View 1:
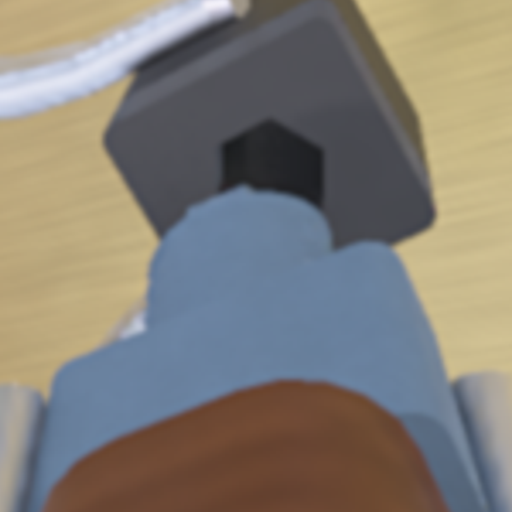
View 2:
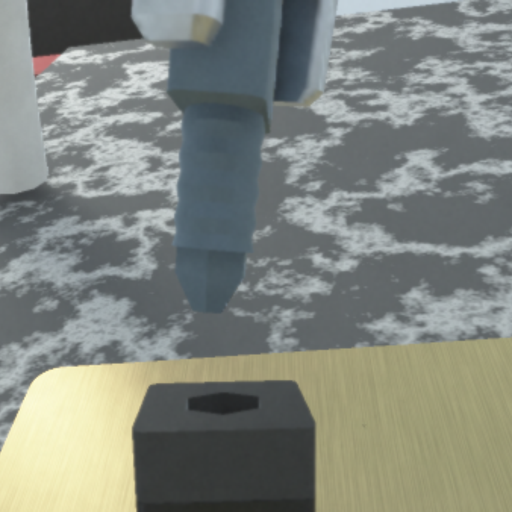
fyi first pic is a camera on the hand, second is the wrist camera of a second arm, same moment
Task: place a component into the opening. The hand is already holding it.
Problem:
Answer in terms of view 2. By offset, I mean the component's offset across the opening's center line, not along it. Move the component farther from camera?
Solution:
Yes
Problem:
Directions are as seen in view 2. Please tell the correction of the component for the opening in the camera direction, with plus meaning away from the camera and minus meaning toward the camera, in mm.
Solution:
+1.4 mm
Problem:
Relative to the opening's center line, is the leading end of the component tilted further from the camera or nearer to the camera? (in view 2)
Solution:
nearer
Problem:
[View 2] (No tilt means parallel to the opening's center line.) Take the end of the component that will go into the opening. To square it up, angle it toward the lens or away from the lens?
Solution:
Away from the lens
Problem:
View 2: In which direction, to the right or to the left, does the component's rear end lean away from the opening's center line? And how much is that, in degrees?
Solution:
right, 7°
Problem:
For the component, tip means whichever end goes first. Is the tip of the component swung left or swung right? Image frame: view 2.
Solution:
It's swung left.
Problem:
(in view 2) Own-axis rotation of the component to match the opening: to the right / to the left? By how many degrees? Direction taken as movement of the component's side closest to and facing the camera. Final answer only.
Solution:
right, 6°
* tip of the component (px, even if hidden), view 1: [236, 217]
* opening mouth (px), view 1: [269, 178]
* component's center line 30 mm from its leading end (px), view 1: [246, 415]
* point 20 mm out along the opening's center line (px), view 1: [257, 259]
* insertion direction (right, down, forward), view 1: [0.06, -0.25, 0.97]
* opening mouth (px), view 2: [223, 402]
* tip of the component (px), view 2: [207, 311]
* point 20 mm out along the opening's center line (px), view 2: [219, 252]
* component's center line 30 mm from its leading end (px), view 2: [229, 64]
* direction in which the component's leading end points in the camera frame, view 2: [-0.09, 0.98, 0.18]
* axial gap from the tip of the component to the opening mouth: 12.7 mm
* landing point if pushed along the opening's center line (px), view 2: [210, 406]
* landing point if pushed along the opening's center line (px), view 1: [246, 169]
